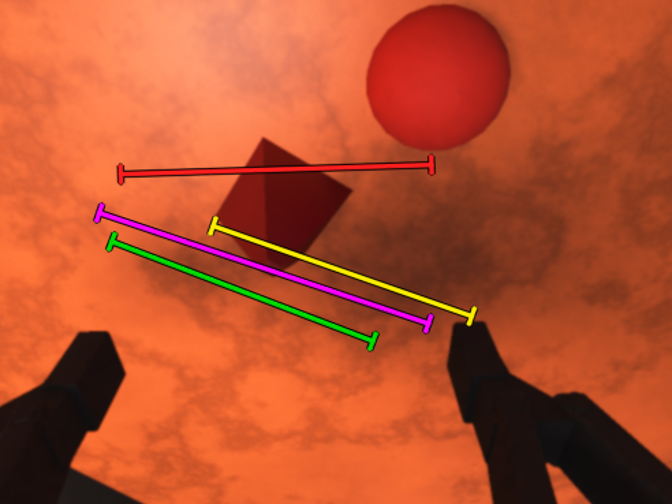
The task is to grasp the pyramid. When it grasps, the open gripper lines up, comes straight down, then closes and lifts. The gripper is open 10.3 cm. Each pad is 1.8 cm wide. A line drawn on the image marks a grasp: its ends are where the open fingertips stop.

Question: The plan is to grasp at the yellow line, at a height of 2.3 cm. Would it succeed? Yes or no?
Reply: Yes
